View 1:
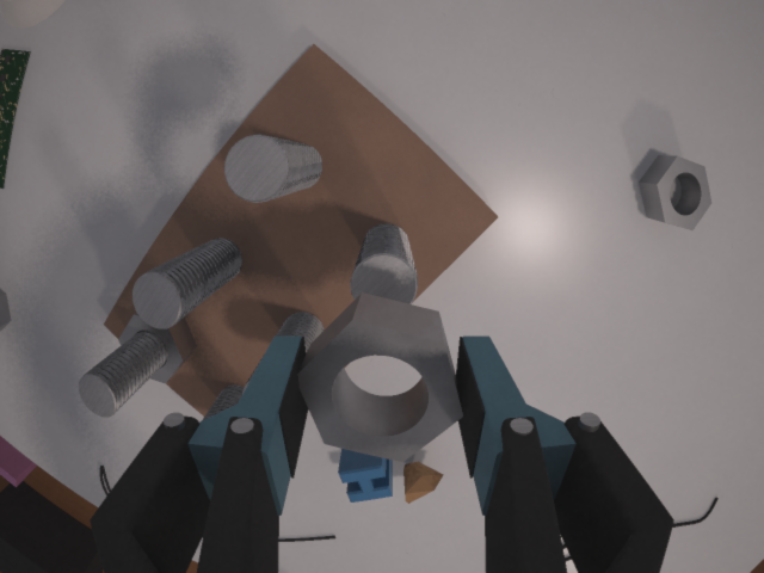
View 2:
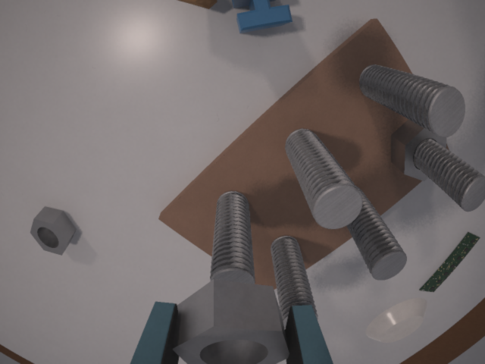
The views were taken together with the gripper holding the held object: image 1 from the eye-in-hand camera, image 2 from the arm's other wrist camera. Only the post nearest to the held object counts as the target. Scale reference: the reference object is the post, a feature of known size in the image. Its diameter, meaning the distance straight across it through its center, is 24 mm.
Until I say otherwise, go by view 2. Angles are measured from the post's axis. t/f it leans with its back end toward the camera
true

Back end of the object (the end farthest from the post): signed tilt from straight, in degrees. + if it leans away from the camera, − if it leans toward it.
-2°

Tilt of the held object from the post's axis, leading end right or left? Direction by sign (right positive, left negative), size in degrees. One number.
-3

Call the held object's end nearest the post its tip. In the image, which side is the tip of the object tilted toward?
Left

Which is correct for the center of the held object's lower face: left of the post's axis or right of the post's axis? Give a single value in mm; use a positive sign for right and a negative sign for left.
0

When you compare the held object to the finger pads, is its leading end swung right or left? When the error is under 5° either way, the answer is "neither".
neither

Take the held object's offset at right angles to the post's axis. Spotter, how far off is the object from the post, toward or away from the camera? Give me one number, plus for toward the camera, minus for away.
+15 mm

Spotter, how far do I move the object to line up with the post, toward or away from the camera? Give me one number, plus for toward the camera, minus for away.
-15 mm
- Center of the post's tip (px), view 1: (384, 286)
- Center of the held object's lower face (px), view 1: (384, 360)
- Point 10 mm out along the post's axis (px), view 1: (383, 295)
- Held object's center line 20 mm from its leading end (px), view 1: (379, 397)
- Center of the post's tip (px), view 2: (232, 284)
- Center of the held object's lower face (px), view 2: (231, 312)
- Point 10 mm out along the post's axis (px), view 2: (232, 299)
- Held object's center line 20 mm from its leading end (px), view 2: (234, 354)
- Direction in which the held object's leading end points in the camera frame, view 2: [-0.07, -0.46, 0.89]
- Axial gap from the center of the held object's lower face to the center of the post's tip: 27 mm
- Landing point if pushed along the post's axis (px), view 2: (231, 265)
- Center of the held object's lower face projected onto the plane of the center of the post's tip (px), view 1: (385, 326)

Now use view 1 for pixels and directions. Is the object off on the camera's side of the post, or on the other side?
the other side

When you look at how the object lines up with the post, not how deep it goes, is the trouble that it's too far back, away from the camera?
Yes
